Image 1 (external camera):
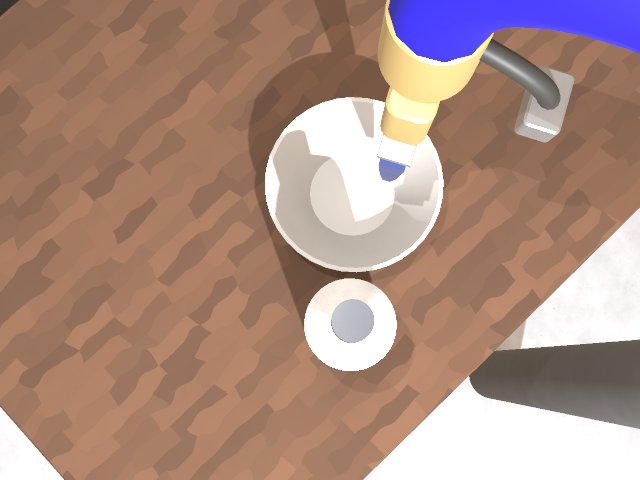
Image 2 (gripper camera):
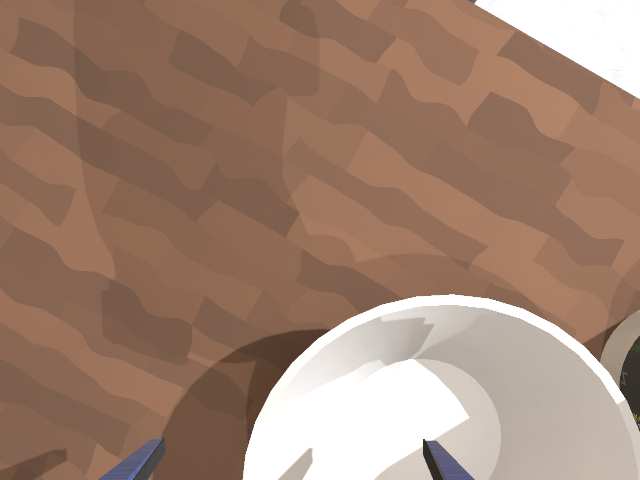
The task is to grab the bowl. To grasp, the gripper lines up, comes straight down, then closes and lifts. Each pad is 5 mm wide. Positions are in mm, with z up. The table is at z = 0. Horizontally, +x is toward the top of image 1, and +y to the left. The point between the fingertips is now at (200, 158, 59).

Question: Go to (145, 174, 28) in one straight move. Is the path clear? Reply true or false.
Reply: false
